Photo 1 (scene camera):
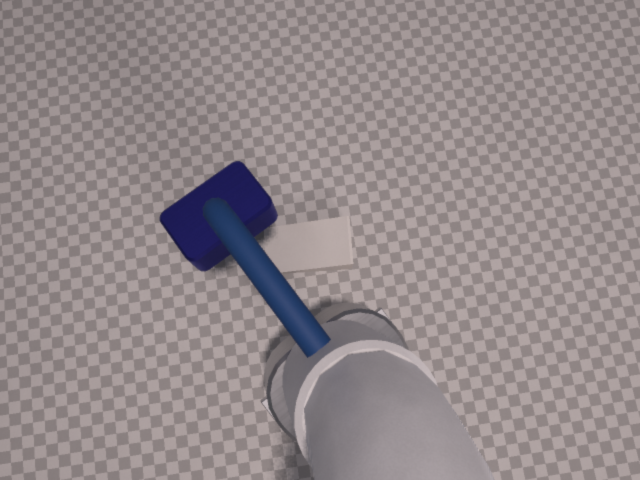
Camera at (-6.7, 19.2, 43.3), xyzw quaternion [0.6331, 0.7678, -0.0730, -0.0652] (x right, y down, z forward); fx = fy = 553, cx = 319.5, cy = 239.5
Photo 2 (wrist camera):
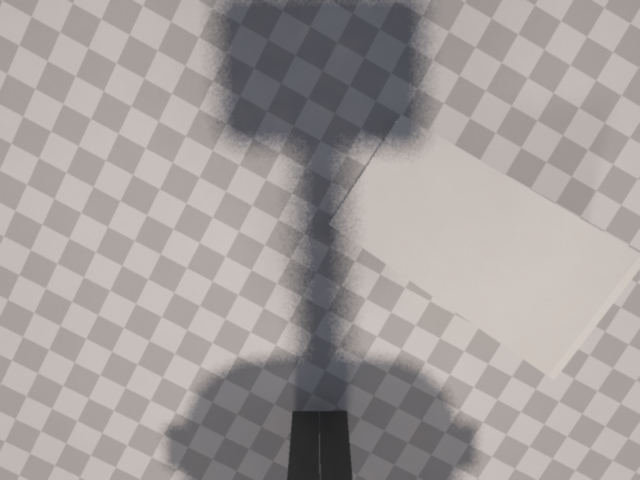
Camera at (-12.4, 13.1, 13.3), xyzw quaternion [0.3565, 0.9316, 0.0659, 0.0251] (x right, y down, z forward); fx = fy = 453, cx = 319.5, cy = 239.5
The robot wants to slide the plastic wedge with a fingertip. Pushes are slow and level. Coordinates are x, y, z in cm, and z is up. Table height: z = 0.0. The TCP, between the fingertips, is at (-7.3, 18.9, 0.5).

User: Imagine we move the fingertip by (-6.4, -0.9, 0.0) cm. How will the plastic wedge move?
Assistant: It slides along with almost no turn.
